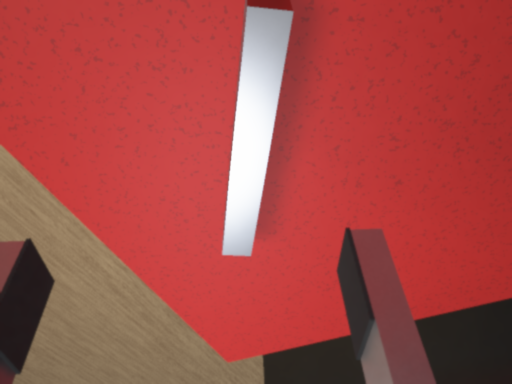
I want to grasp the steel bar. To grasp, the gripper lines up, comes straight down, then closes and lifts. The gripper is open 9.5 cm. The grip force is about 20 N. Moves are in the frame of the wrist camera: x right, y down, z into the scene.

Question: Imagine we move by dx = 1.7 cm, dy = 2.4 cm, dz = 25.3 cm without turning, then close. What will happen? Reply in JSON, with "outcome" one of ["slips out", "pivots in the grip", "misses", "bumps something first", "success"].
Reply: {"outcome": "pivots in the grip"}
